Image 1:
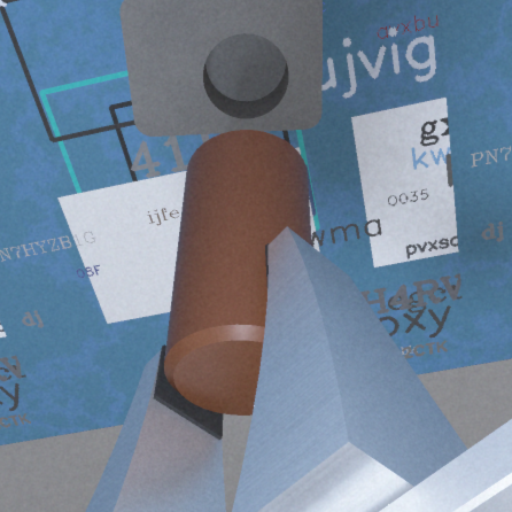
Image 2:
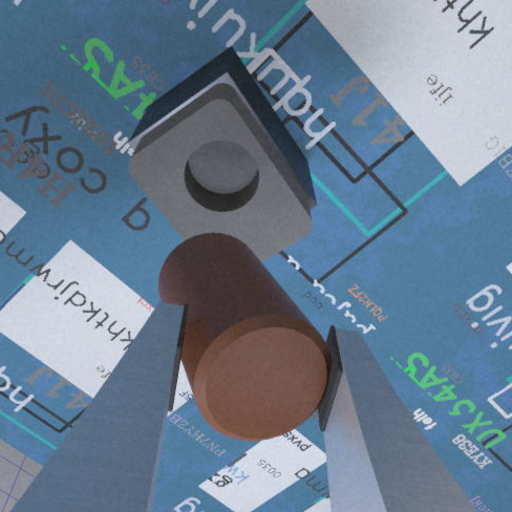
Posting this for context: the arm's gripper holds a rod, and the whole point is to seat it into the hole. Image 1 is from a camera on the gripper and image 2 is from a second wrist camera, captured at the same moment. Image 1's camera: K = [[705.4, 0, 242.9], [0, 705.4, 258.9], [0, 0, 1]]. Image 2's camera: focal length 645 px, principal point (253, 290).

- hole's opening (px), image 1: (245, 77)
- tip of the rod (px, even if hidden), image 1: (247, 173)
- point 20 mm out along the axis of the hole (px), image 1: (246, 94)
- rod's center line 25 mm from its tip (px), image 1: (245, 245)
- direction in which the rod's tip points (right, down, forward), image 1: [0.02, -0.74, 0.68]
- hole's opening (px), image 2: (221, 177)
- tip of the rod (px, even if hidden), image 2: (209, 280)
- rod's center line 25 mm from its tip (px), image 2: (228, 314)
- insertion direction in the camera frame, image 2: [0.00, -0.51, 0.86]
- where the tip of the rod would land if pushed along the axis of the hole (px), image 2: (221, 177)
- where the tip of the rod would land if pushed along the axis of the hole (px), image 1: (246, 77)

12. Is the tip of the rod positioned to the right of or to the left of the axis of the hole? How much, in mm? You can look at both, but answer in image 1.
0.1 mm right

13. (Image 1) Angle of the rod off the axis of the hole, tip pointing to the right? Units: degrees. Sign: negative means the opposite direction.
+1

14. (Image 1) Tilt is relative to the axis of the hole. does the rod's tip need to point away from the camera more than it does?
yes

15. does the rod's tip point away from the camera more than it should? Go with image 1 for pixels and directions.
no
